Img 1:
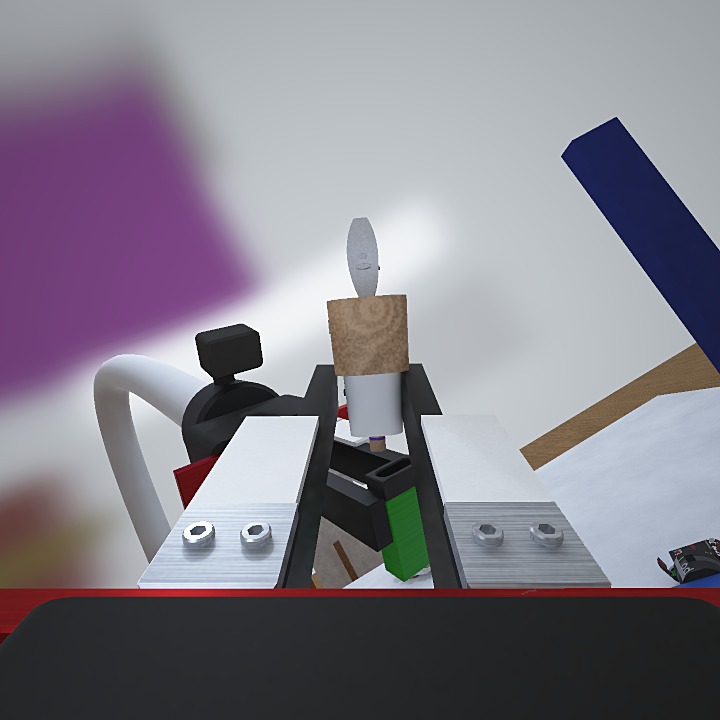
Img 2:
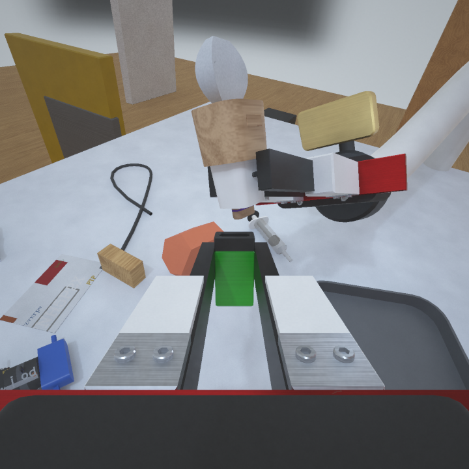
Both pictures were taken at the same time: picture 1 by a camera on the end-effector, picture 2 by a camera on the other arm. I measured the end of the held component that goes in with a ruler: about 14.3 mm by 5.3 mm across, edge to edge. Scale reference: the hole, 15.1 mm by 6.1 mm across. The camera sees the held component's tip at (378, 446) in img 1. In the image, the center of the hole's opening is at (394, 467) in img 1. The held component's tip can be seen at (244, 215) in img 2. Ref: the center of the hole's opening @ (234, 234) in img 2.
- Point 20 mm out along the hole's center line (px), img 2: (234, 194)

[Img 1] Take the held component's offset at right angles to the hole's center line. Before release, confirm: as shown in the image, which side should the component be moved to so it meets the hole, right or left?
Right

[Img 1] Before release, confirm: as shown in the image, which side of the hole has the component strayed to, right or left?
Left

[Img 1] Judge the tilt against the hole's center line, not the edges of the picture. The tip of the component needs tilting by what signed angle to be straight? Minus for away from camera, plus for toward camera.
-5.1°

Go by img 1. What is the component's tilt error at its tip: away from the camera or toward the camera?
The tip is off by 5.1° toward the camera.
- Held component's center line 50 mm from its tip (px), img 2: (227, 106)
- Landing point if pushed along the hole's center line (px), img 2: (244, 234)
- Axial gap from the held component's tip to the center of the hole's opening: 10 mm
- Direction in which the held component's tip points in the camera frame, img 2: [0.16, 0.95, 0.28]
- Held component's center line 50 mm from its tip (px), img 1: (366, 299)

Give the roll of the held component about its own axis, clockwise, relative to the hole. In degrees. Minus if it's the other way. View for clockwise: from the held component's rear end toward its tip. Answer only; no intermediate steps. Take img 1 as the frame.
-53.0
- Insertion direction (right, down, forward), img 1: [0.21, 0.97, 0.16]
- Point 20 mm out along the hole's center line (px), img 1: (383, 413)
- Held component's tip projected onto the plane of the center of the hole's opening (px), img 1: (383, 472)

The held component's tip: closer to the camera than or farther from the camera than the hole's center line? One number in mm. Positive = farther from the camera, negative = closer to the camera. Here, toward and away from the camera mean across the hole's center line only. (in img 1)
-2

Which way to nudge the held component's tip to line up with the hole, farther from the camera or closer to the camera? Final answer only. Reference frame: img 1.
Farther

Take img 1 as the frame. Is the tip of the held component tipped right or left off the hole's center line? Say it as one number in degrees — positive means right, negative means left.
-7.4
